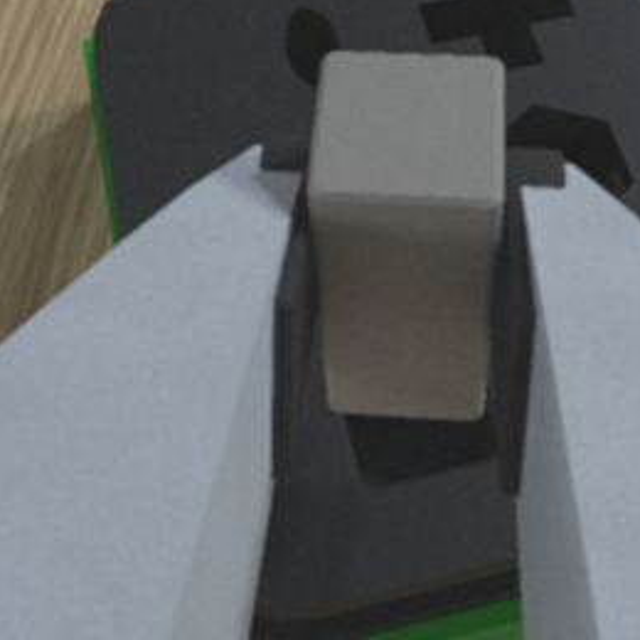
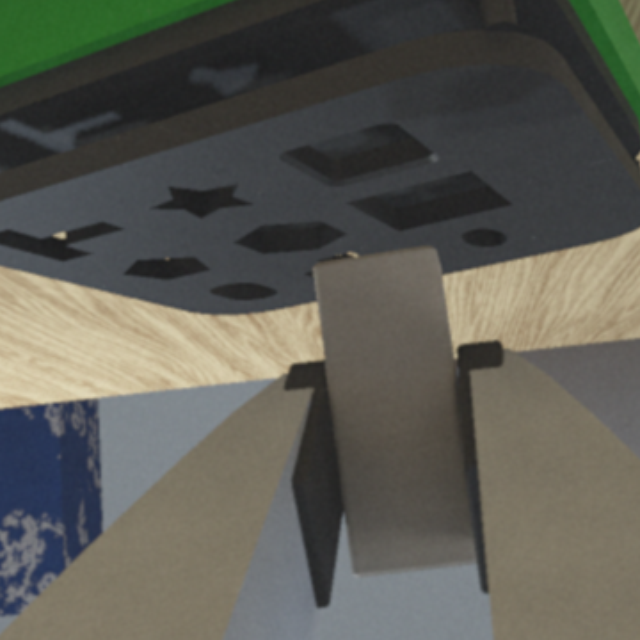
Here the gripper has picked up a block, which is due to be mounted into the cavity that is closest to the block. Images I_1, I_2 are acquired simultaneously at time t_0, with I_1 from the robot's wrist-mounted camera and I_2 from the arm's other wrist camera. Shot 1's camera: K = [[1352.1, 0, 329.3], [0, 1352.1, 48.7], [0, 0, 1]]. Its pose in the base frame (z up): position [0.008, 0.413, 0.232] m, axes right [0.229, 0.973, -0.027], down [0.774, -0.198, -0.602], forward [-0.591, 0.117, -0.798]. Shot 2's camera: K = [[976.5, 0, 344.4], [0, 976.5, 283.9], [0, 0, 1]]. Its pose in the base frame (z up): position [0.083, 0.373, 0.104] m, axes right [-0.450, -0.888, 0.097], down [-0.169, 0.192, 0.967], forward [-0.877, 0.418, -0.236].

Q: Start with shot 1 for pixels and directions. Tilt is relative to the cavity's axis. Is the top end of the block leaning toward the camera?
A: No
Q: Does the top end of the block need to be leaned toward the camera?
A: Yes
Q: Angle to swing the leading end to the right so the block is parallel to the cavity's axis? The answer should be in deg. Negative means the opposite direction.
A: -1
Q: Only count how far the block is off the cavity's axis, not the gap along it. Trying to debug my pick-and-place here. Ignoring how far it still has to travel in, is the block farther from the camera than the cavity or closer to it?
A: Closer
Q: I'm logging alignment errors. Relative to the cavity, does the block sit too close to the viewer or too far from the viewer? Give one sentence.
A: It sits too close to the viewer.
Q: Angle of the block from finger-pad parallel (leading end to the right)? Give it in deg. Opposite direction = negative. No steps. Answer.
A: 2
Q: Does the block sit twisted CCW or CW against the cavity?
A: It sits twisted 18° CW.
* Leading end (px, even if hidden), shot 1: (408, 348)
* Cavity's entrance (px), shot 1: (414, 402)
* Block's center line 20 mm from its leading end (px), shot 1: (408, 269)
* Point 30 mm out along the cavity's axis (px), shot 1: (419, 311)
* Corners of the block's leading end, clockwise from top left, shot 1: (344, 284), (479, 291), (477, 418), (332, 409)
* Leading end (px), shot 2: (379, 264)
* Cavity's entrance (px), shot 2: (360, 157)
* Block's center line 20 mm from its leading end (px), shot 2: (395, 380)
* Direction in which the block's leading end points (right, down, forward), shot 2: [-0.13, -0.98, 0.17]
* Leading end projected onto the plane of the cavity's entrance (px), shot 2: (367, 155)
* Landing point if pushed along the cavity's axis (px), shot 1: (405, 406)
